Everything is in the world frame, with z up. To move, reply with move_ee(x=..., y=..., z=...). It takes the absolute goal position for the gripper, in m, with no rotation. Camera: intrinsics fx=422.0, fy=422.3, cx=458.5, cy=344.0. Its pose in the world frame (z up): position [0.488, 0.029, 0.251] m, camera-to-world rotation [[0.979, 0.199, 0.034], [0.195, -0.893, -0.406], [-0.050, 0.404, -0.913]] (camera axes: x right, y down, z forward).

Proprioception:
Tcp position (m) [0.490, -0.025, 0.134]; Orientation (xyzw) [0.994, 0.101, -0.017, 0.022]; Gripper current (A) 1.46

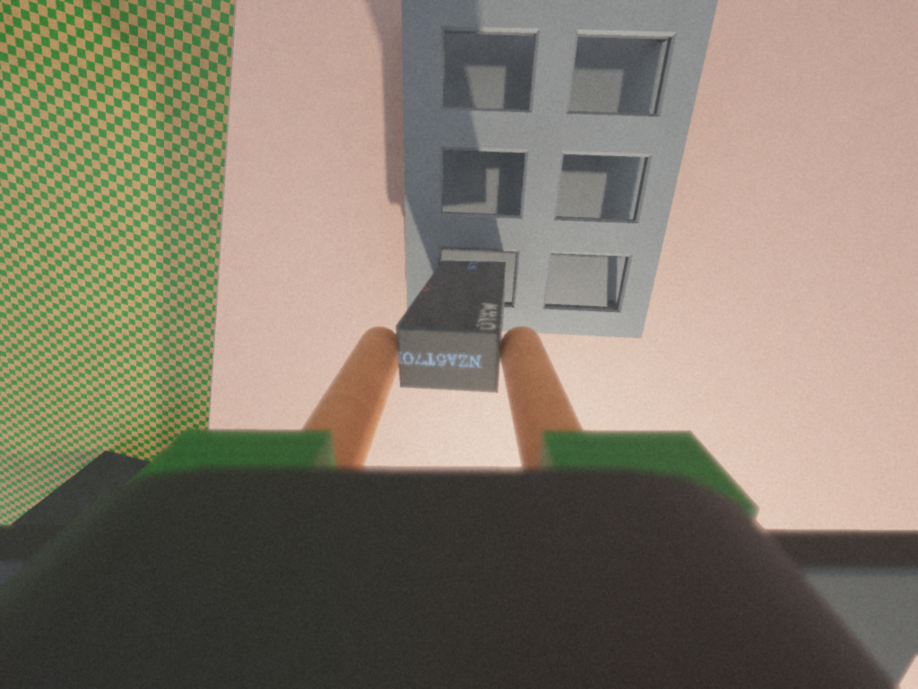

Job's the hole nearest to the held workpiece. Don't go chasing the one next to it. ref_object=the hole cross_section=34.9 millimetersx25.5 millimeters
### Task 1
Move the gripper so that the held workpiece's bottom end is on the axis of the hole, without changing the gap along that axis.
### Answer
move_ee(x=0.491, y=-0.023, z=0.134)
